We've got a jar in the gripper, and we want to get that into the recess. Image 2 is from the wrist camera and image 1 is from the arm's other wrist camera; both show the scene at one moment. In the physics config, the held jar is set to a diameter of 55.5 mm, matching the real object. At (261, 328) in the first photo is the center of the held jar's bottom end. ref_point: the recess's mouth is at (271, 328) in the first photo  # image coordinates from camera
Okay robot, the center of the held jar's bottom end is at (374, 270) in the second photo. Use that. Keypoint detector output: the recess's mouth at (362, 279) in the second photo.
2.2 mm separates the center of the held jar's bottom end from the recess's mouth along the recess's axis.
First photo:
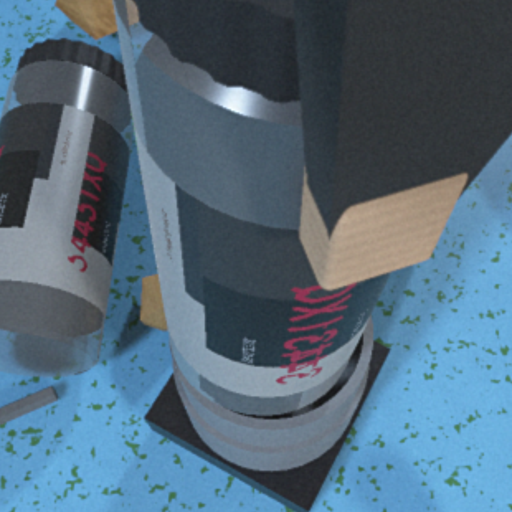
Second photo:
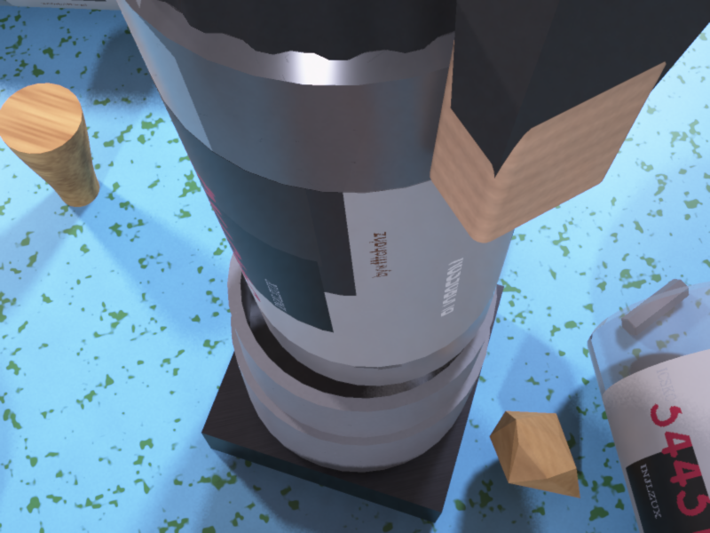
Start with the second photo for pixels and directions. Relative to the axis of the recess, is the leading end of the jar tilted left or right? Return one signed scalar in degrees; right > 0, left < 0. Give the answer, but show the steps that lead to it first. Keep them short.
Leading end at (374, 270)
50 mm back along its center line: (367, 169)
If it were straight, that would be at (383, 155)
The difference has a component of 14.9 px left
At about 5.6 px/mm, that's 14.9 / 5.6 = 2.7 mm
Its back end leans asin(2.7 / 50) = 3° that way, so its leading end points right
Answer: 3

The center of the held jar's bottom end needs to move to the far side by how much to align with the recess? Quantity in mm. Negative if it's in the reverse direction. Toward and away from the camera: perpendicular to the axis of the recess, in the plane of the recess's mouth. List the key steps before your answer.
The second photo: leading end at (374, 270), recess at (362, 279)
The first photo: leading end at (261, 328), recess at (271, 328)
Let g be the gap along the axis, d the offset away from the second photo's camera, and s the offset to the right in the second photo
s ≈ 2.6 mm
In the second photo it looks 2.4 mm out along the axis: 0.4 g + 0.92 d - 0.01 s = 2.4
In the first photo it looks -0.1 mm out along the axis: 0.37 g - 0.9 d + 0.22 s = -0.1
Solving: g = 2.2 mm, d = 1.7 mm
Answer: -1.7

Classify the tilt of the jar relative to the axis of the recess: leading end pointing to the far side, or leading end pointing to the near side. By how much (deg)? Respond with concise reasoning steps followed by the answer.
Leading end at (374, 270)
50 mm back along its center line: (367, 169)
If it were straight, that would be at (383, 155)
The difference has a component of 14.4 px to the near side
At about 4.82 px/mm, that's 14.4 / 4.82 = 3.0 mm
Its back end leans asin(3.0 / 50) = 3° that way, so its leading end points to the far side
Answer: far side, 3 deg
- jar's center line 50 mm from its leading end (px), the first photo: (274, 240)
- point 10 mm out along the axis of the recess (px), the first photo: (271, 315)
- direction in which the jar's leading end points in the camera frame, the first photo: [-0.09, 0.46, 0.89]
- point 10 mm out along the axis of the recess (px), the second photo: (363, 261)
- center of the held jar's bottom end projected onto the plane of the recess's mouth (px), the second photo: (374, 274)
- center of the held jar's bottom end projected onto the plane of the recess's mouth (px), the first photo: (261, 331)

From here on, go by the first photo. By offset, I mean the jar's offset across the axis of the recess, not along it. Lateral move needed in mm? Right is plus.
3.0 mm

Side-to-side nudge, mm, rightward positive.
3.0 mm

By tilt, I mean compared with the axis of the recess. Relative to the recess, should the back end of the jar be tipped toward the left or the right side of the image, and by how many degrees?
Toward the left side, 4 degrees

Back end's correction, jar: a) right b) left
b
